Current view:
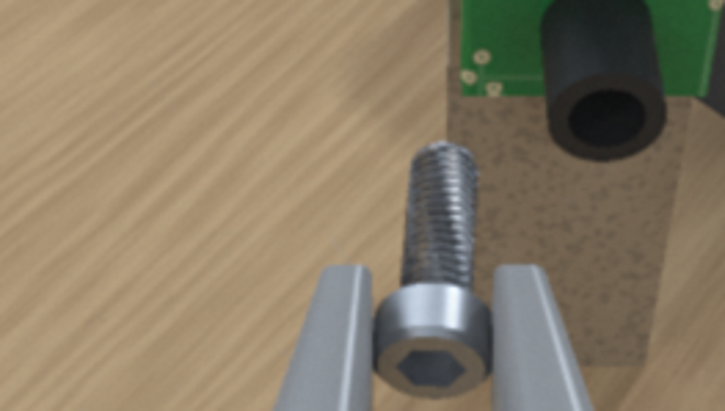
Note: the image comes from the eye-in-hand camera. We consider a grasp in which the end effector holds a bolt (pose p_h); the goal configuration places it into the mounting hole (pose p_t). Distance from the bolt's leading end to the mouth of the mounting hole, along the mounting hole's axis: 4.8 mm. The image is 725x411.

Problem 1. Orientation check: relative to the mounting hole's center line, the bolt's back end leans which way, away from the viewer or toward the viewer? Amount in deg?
2.0° away

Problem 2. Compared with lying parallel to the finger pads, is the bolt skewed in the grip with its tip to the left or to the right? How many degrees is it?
3.1° right

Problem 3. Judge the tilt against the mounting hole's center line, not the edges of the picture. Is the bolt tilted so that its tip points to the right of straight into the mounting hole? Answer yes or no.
yes

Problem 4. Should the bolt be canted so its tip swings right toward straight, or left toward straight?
Left

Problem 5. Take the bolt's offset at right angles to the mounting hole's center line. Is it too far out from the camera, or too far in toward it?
Too far out from the camera, 1 mm.

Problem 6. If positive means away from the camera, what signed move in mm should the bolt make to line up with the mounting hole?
-1 mm

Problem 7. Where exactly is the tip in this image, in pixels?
(444, 165)

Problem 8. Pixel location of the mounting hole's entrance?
(607, 118)

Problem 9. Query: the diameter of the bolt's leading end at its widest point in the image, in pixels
67

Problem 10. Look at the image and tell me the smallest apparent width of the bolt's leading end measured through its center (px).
47

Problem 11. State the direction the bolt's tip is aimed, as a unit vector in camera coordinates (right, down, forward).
[0.05, -0.76, 0.65]

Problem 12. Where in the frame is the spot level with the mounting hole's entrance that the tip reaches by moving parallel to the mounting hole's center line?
(444, 136)

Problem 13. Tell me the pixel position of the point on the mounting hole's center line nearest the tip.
(610, 147)

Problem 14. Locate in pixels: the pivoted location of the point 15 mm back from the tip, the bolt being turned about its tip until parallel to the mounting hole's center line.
(445, 263)

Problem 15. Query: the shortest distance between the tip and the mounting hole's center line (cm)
1.9
